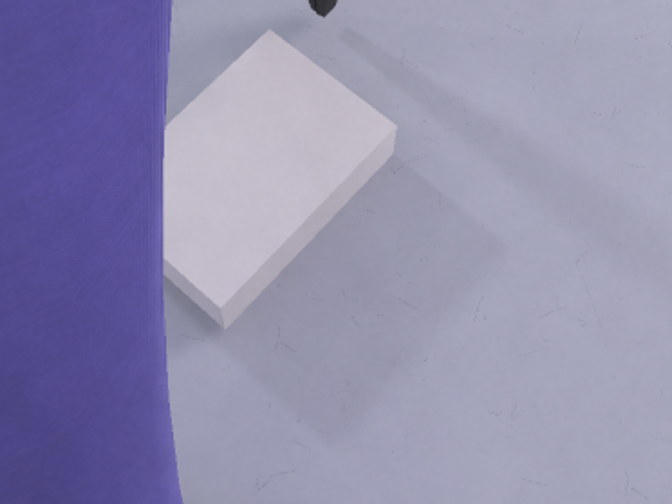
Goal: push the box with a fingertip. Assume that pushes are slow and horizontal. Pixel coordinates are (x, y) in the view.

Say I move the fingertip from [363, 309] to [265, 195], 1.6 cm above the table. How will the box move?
It slides along with almost no turn.
